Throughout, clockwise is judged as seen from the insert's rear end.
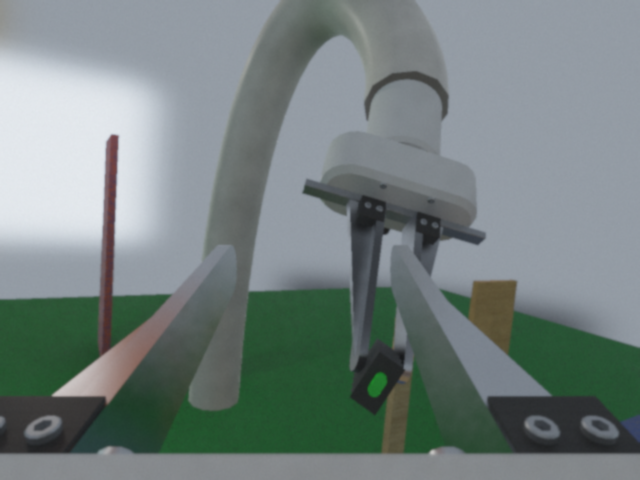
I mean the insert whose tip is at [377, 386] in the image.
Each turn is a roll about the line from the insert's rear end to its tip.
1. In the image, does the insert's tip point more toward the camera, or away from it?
Toward
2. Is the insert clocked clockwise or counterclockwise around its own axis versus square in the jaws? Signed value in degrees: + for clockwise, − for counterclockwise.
-19
